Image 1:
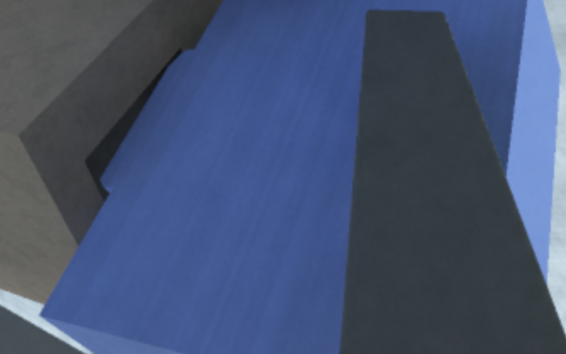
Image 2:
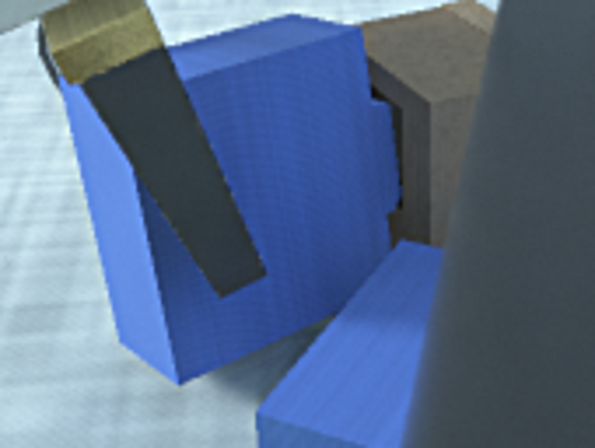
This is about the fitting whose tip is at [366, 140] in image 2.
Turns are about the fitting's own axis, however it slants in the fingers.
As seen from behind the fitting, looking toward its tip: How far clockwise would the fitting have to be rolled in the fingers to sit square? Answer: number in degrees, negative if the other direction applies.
+10
